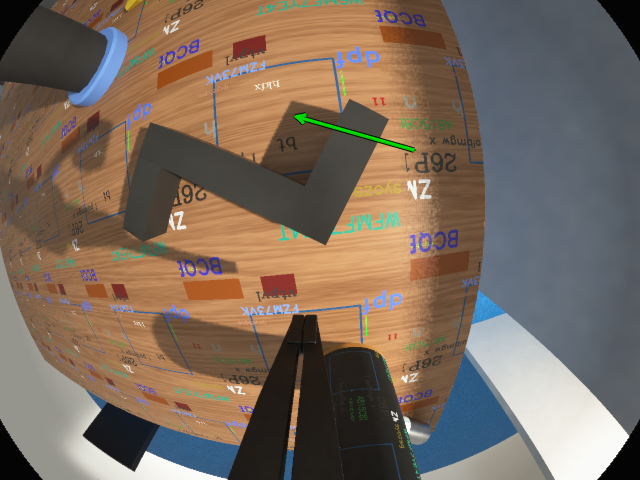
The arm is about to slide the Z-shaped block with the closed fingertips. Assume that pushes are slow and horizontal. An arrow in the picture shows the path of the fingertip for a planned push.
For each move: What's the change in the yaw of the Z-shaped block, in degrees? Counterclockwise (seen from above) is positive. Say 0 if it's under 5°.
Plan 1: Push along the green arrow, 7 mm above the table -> 17
